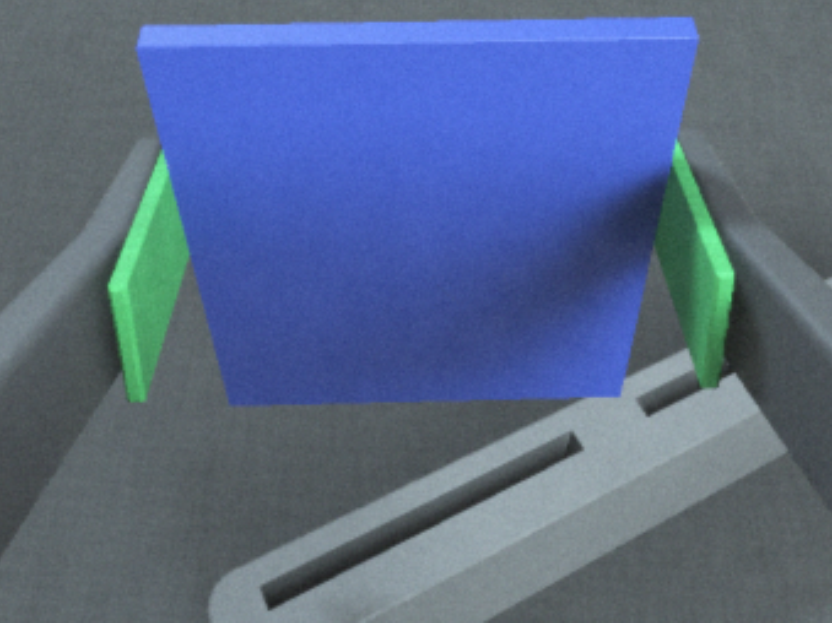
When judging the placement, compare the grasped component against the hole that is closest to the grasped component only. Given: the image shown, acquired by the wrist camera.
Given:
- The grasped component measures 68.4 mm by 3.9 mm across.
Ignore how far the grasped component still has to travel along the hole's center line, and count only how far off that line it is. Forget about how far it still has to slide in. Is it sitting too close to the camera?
No
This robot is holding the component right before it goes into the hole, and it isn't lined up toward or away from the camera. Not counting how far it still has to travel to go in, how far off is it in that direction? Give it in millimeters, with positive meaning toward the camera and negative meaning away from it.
-5 mm
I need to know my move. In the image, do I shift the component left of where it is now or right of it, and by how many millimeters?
Right of it, 4 mm
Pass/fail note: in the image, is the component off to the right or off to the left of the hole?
Off to the left
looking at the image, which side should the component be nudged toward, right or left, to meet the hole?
right
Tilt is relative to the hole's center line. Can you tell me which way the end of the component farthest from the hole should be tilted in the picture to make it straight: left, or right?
Right
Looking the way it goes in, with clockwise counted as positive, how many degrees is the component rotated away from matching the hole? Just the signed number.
+27
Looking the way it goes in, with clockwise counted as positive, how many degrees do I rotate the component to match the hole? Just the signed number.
-27
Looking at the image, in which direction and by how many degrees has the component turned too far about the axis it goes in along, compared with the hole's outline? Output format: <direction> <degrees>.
clockwise 27
